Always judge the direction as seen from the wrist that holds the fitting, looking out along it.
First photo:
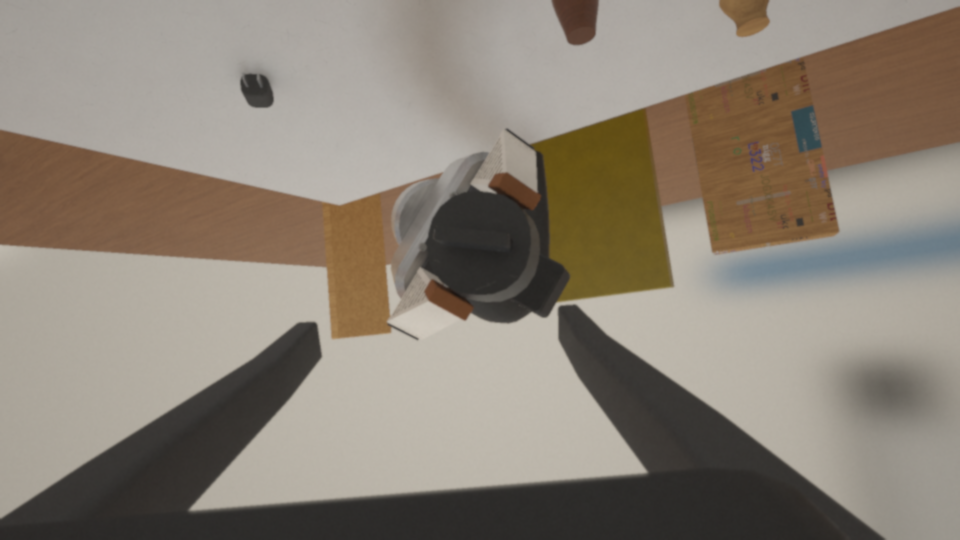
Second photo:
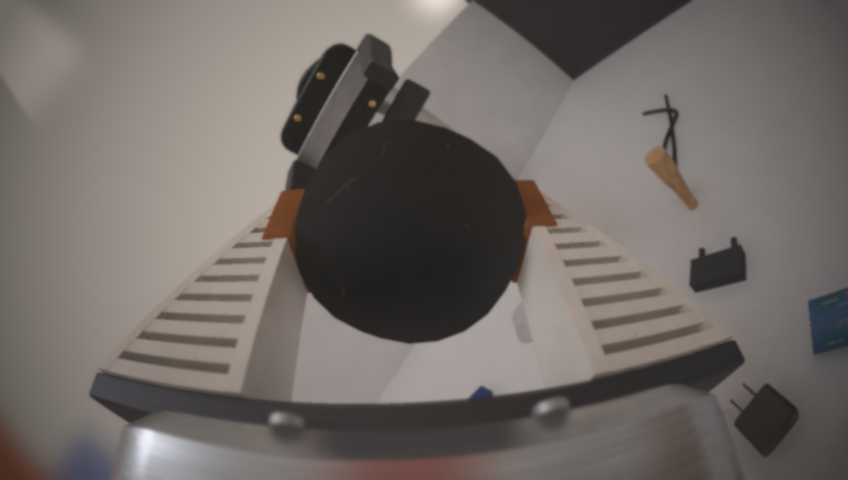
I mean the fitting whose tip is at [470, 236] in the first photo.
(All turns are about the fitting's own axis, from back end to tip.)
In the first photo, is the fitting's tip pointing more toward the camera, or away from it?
toward
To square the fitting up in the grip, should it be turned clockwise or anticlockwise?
anticlockwise
